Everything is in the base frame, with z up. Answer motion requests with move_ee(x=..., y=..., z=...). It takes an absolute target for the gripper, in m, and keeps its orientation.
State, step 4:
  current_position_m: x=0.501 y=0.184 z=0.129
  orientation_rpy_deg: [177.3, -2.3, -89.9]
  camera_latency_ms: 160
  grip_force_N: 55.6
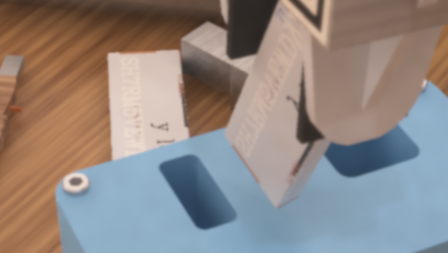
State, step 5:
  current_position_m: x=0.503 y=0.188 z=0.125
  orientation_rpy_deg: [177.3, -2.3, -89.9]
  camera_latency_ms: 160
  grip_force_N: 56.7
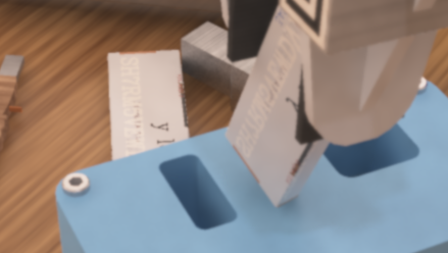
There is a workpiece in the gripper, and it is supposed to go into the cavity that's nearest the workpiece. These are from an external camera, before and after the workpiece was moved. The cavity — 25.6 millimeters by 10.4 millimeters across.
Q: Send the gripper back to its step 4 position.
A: move_ee(x=0.501, y=0.184, z=0.129)
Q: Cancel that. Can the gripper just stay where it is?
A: move_ee(x=0.503, y=0.188, z=0.125)
